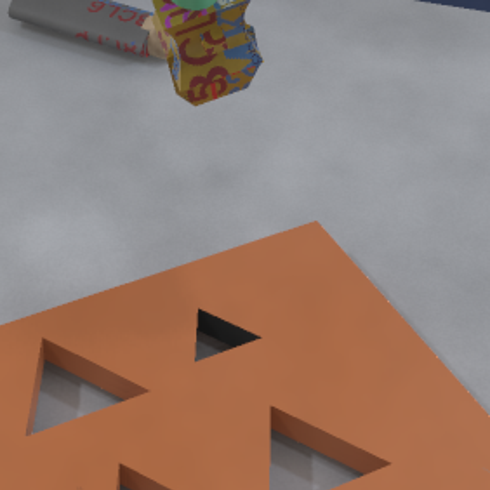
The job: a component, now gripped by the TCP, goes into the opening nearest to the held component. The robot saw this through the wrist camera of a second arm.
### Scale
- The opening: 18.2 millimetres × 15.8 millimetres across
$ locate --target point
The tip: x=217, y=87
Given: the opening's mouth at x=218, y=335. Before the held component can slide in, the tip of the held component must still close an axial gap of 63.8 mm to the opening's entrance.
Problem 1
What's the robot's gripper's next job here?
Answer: Tilt the component's upper end 13 degrees right and 8 degrees to the far side, pivoting on its tip. Turn it 13 degrees counterclockwise, as seen from its upper end. Shift the component 3.0 mm right and 3.8 mm to the near side. Then guide it straight in.
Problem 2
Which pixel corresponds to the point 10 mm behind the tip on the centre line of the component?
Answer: x=207, y=45
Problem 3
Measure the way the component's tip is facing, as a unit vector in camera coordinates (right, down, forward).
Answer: [0.20, 0.49, 0.85]
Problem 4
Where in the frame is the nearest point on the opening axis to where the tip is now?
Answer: x=232, y=99
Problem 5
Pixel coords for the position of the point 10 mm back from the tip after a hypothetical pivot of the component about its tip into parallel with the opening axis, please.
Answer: x=219, y=40
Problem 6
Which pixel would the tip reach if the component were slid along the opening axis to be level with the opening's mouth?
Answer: x=206, y=323
